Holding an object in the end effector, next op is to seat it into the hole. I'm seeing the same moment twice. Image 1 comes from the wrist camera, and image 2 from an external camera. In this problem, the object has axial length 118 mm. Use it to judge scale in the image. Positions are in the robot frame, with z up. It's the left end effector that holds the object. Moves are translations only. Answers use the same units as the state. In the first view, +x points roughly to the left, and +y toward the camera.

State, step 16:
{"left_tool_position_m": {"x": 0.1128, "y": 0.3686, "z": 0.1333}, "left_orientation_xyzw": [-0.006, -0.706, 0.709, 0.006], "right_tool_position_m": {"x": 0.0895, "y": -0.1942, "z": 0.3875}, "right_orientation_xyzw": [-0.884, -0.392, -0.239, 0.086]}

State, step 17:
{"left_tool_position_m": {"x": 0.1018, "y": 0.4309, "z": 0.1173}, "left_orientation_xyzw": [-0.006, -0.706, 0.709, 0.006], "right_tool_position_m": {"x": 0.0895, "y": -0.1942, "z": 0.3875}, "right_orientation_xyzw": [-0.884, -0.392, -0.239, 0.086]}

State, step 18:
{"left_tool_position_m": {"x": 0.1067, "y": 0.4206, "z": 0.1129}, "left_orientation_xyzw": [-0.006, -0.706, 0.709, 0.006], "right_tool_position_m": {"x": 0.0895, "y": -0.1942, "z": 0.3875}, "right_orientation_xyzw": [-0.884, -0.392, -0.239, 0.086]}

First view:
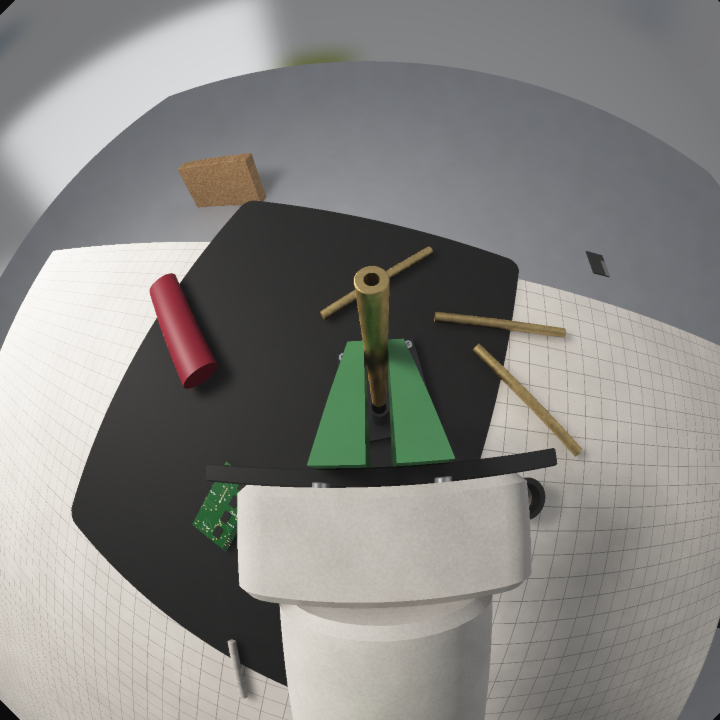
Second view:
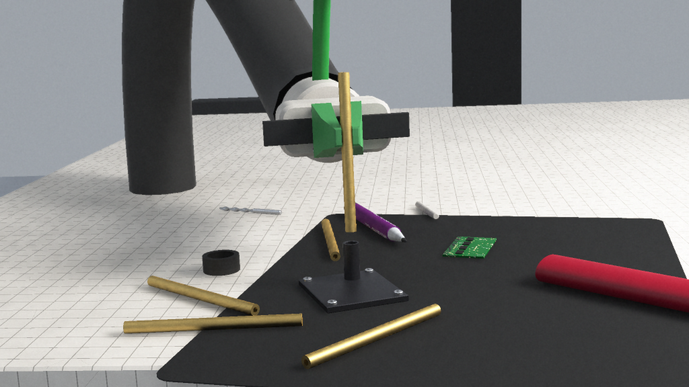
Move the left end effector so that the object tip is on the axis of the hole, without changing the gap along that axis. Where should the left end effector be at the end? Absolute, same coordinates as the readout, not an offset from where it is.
{"x": 0.1066, "y": 0.4223, "z": 0.1129}
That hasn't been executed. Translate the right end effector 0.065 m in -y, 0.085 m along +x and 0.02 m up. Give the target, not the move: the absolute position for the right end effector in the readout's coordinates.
{"x": 0.1745, "y": -0.2592, "z": 0.4075}
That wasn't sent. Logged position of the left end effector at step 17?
{"x": 0.1018, "y": 0.4309, "z": 0.1173}
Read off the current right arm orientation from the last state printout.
[-0.884, -0.392, -0.239, 0.086]
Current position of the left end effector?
{"x": 0.1067, "y": 0.4206, "z": 0.1129}
